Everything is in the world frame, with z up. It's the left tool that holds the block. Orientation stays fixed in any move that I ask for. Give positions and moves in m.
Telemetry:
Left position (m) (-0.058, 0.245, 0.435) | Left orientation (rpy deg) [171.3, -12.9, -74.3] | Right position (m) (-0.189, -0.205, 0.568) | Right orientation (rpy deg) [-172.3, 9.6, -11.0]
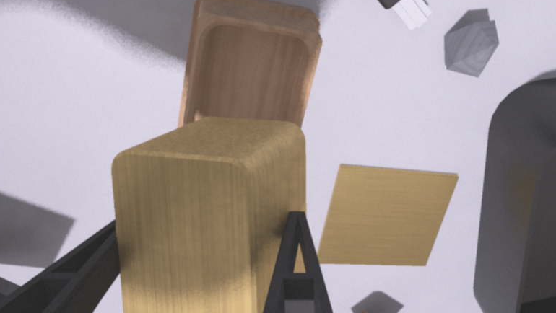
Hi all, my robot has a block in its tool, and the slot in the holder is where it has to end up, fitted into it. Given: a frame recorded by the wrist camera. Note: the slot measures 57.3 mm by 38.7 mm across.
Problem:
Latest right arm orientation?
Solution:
[-172.3, 9.6, -11.0]
